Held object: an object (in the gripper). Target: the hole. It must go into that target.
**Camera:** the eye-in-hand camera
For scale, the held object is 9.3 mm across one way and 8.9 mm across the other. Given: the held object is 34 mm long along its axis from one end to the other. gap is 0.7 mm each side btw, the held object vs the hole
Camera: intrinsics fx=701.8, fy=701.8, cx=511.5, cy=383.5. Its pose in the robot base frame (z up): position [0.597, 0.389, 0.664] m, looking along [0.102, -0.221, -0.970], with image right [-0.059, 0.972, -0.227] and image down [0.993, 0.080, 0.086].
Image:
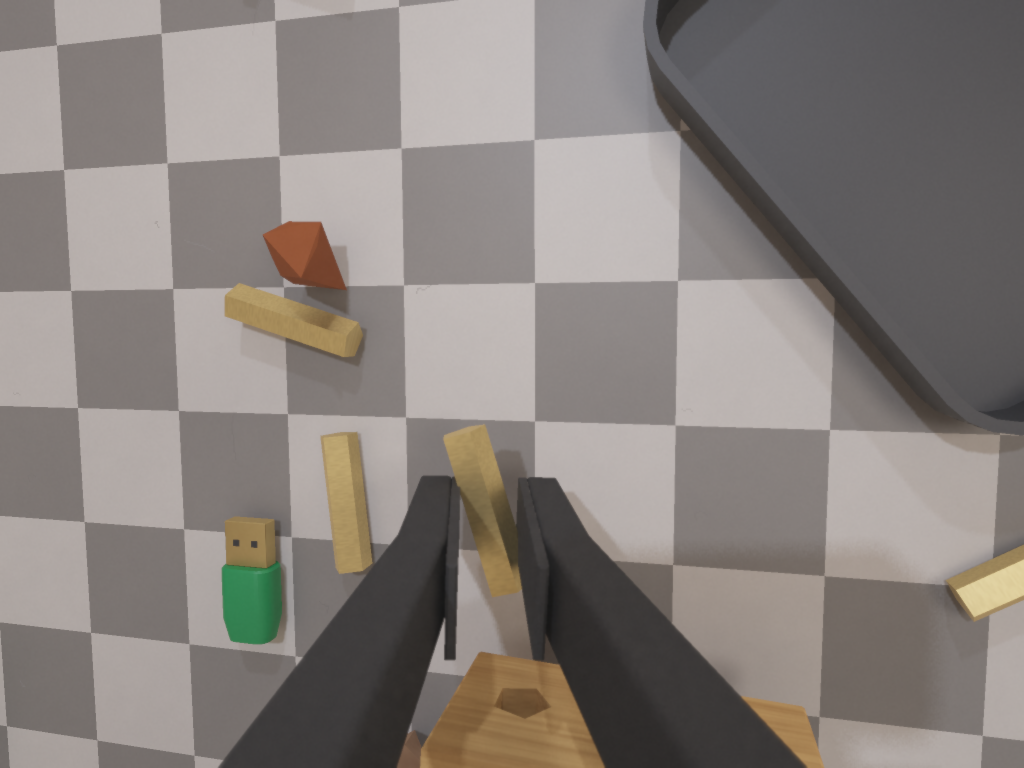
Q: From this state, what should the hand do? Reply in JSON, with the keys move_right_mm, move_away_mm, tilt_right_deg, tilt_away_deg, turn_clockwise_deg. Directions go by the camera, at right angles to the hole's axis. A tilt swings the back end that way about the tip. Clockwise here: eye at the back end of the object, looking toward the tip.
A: {"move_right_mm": 3.8, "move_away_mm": -14.9, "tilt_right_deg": 20, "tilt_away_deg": 0, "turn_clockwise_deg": 17}
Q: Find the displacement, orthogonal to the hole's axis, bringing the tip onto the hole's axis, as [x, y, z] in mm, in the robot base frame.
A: [0.0, 6.6, 13.9]
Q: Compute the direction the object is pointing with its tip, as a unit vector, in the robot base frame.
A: [0.94, 0.34, -0.06]
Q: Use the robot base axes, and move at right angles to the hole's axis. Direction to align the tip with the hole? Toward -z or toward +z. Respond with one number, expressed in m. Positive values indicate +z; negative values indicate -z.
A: 0.0139
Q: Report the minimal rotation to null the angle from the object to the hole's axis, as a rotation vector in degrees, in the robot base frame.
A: [0, -4, -20]
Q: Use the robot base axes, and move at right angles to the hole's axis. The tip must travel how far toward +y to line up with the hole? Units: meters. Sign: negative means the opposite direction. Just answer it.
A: 0.0066
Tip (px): [509, 586]
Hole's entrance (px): [521, 701]
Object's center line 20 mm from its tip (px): [482, 496]
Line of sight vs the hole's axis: 60°
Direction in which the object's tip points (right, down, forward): [0.29, 0.96, 0.08]
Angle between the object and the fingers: 97°
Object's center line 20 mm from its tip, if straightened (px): [515, 493]
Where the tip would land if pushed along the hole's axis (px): [505, 661]
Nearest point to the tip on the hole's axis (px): [527, 618]
